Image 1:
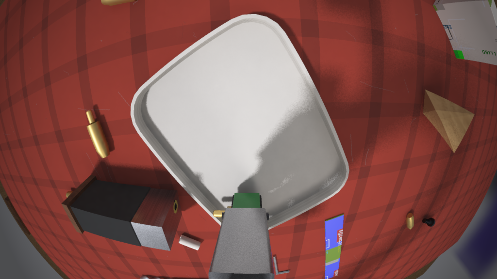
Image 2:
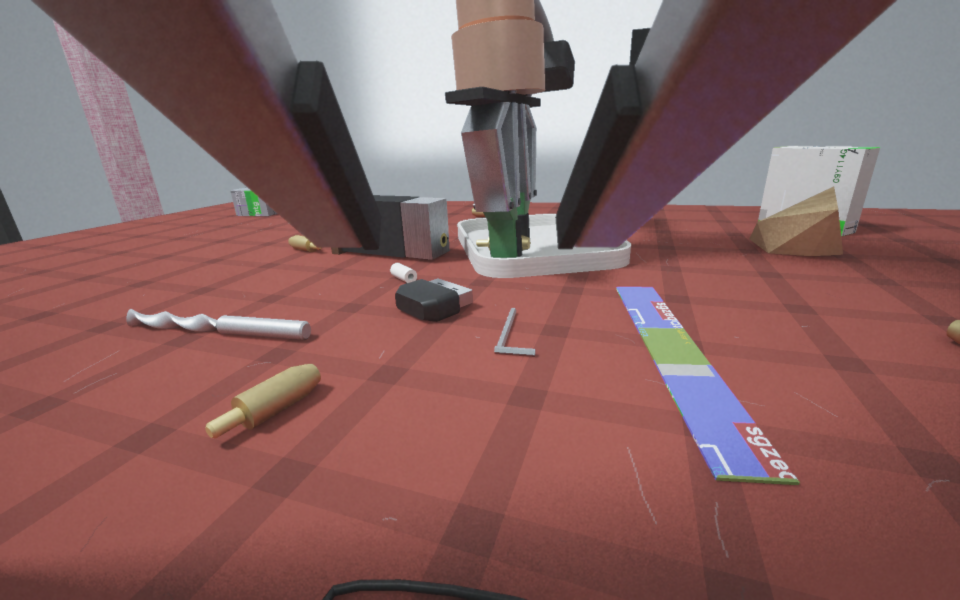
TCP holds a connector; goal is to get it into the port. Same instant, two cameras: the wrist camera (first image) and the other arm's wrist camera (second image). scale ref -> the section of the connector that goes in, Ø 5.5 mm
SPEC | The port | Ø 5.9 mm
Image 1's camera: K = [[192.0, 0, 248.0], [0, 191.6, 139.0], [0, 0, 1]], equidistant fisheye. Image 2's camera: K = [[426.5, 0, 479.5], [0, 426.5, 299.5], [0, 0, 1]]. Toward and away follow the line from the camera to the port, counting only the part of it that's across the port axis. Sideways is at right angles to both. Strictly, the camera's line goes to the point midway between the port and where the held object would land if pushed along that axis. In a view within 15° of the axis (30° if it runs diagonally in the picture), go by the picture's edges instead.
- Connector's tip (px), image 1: (213, 213)
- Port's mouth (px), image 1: (175, 206)
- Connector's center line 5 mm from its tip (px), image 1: (219, 213)
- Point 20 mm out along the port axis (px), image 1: (199, 208)
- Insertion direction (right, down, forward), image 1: [-1.00, -0.03, -0.06]
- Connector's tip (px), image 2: (476, 243)
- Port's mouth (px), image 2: (443, 239)
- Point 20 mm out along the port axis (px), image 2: (466, 241)
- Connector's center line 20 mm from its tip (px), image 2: (502, 243)
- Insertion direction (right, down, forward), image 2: [-0.90, -0.13, 0.41]
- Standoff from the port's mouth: 0.031 m
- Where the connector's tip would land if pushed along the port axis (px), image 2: (441, 240)
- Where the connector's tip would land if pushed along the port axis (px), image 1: (176, 210)
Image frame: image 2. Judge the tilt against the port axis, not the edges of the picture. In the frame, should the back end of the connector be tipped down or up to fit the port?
down
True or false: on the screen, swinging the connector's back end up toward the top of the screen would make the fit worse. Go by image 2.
True
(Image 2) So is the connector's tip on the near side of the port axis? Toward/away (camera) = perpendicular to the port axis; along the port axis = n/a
Yes
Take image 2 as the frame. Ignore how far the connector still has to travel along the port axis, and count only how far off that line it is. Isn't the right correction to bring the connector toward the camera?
No
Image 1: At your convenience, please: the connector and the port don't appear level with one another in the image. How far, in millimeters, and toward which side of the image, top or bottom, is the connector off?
Toward the bottom, 3 mm
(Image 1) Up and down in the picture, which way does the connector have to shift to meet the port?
Up
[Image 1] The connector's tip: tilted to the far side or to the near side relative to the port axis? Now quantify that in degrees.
Hard to tell from this view: probably between 26 deg to the near side and 10 deg to the far side. I'd look again from closer, or from another side.
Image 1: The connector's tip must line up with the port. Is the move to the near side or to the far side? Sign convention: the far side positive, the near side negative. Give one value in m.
-0.002
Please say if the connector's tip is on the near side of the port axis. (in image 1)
No
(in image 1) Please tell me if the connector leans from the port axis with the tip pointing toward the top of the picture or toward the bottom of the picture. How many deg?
Hard to tell from this view: probably between 12 deg up and 24 deg down. A closer look or another angle would help.
